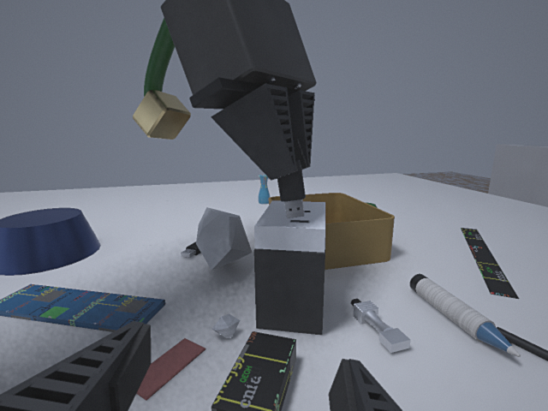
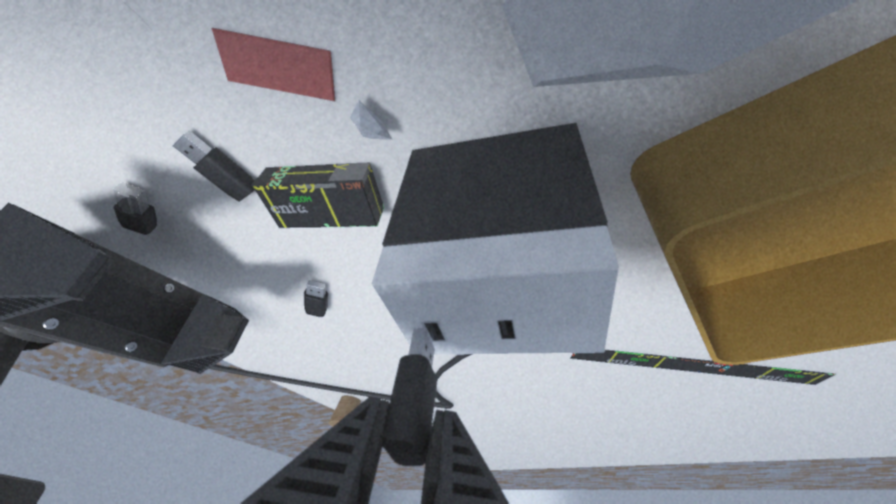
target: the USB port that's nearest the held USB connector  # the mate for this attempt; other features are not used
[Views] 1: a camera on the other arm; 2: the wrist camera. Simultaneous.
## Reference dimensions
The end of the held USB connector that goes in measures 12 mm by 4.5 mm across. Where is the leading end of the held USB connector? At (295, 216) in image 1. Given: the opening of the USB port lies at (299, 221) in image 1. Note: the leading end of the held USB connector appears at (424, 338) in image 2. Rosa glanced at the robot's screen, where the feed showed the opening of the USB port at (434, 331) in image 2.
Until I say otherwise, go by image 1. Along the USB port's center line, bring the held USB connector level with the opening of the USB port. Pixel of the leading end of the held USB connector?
(295, 222)

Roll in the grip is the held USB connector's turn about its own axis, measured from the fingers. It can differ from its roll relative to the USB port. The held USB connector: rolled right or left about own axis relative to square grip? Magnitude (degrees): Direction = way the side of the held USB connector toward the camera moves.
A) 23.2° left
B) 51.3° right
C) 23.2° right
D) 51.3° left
C

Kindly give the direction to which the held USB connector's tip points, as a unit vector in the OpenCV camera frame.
[0.16, 0.97, 0.18]

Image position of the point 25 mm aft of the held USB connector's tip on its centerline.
(290, 180)

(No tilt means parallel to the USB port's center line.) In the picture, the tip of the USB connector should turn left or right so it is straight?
left

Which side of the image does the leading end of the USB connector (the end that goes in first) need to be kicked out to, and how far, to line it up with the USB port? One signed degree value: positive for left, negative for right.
8.9°

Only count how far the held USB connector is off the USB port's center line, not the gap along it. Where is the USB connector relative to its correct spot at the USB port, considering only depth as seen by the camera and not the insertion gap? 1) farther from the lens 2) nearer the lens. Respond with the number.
2

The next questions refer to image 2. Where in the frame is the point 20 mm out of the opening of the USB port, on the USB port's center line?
(427, 387)

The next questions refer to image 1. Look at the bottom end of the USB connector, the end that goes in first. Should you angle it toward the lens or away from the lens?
away

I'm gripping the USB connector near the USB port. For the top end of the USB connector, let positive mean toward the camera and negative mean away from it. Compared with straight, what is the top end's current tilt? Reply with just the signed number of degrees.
-3.4

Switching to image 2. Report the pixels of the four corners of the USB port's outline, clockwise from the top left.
(423, 322), (437, 322), (445, 340), (432, 340)

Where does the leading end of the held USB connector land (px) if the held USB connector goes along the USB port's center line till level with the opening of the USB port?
(426, 328)

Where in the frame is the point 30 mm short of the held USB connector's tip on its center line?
(409, 425)

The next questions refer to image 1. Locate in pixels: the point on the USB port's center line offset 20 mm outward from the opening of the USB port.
(299, 192)
